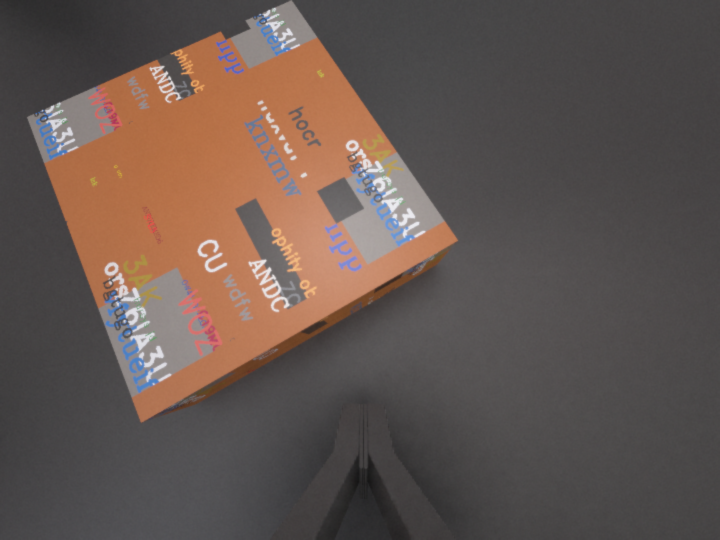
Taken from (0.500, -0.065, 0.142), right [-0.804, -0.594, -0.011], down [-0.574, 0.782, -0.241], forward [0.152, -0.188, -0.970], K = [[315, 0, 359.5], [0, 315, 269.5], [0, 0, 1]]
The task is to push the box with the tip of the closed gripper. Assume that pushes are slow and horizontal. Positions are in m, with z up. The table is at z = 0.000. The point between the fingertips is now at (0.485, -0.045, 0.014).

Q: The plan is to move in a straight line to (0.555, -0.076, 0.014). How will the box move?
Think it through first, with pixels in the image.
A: The push goes from (363, 418) to (274, 248).
In the image, it goes mostly up.
The center of mass is at (245, 195).
The push's line passes through the center of mass.
Pushing up, through the center of mass, slides it with almost no turn.
Answer: It slides along with almost no turn.
